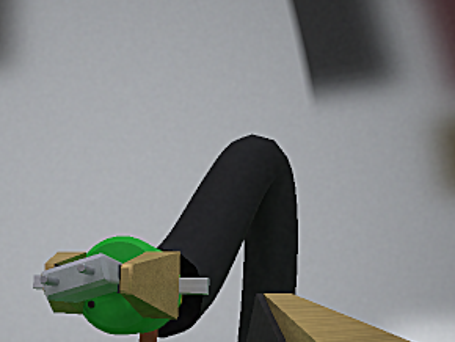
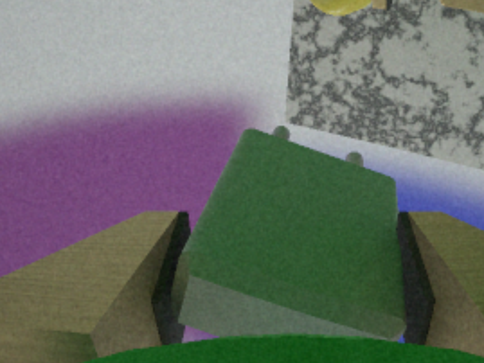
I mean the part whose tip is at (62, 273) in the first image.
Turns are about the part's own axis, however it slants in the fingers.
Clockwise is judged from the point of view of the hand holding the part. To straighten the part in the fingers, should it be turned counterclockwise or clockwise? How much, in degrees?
counterclockwise, 18.0°
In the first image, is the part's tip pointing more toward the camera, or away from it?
toward
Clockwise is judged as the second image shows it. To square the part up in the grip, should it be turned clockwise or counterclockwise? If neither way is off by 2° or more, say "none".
counterclockwise
